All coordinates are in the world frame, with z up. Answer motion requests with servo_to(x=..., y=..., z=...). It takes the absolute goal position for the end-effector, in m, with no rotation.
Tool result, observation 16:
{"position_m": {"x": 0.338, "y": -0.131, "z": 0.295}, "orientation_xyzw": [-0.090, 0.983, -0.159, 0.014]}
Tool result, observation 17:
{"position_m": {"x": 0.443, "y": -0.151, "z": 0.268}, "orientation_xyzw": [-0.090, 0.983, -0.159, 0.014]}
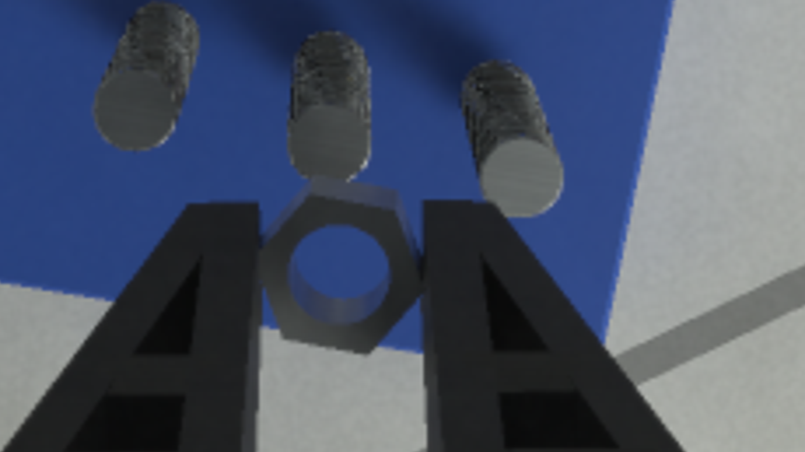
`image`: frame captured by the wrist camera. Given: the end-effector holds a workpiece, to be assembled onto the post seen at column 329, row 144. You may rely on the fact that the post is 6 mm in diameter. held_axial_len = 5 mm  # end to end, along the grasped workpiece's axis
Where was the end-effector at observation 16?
{"x": 0.338, "y": -0.131, "z": 0.295}
